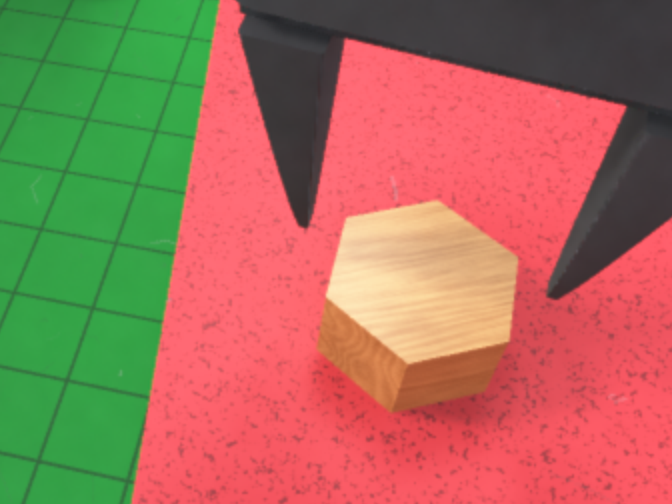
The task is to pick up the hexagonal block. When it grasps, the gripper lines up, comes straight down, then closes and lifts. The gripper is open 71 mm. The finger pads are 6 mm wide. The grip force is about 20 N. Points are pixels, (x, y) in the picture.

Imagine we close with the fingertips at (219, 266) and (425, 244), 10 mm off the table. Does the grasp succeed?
No.
